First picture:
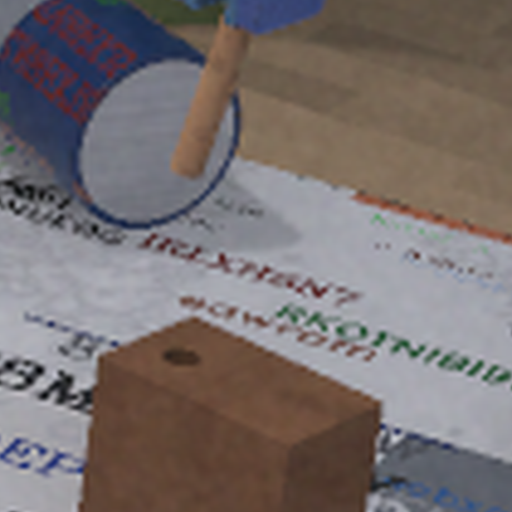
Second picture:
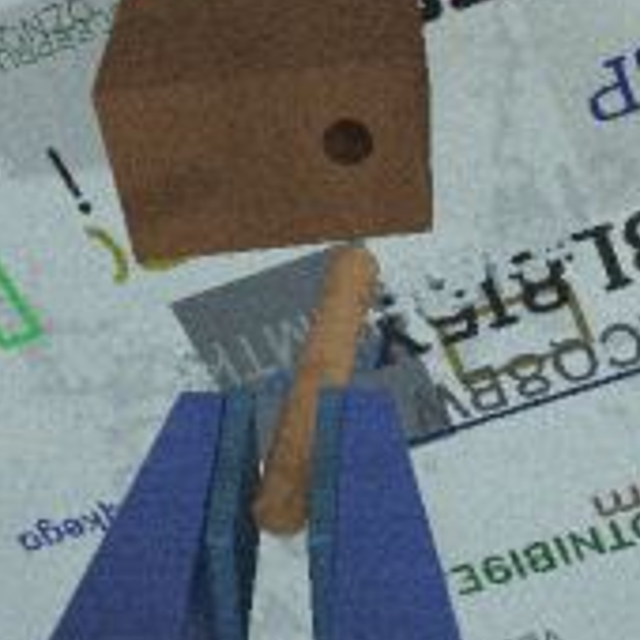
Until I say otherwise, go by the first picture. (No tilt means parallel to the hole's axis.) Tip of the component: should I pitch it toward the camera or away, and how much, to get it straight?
Toward, 2°
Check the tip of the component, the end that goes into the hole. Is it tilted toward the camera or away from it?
Away from it
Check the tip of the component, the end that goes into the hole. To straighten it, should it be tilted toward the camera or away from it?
Toward the camera
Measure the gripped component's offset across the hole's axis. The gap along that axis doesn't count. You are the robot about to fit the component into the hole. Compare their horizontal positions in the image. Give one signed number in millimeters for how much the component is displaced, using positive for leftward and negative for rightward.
+3 mm
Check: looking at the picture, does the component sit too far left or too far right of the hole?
Too far left
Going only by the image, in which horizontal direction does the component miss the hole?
Leftward
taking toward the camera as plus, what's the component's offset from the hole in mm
+1 mm
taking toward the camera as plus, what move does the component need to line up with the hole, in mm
-1 mm
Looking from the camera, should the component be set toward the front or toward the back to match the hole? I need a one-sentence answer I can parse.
It should be set toward the back.
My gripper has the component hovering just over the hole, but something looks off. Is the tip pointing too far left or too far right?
Too far left.
